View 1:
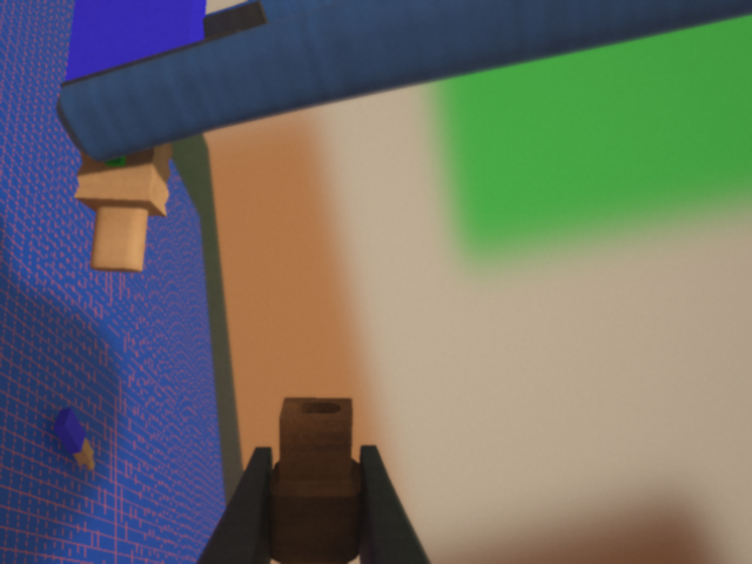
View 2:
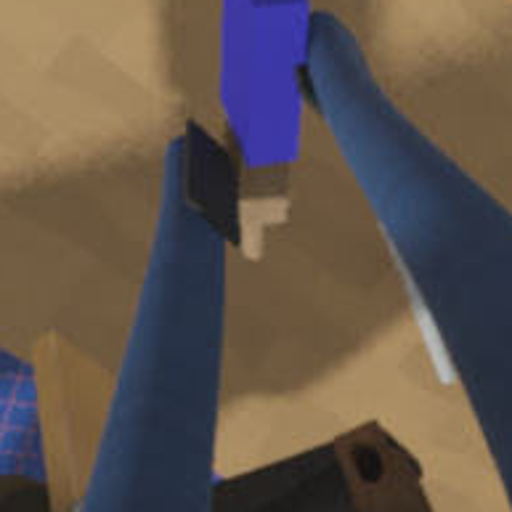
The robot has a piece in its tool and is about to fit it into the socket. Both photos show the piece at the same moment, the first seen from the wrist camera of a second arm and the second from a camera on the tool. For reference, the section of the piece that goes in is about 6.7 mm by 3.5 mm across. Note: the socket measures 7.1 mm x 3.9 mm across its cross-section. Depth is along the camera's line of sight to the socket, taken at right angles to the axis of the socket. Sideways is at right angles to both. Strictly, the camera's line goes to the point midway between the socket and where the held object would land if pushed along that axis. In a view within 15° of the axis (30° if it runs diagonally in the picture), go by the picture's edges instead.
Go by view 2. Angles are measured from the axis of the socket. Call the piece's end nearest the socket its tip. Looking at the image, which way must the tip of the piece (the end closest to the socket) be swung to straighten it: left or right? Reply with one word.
right

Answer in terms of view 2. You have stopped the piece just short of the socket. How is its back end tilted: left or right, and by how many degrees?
Right, 22.5°

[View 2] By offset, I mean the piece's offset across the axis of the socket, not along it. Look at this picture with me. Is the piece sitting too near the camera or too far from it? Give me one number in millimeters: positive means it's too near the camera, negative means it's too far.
-27.3 mm

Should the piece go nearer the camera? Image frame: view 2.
Yes
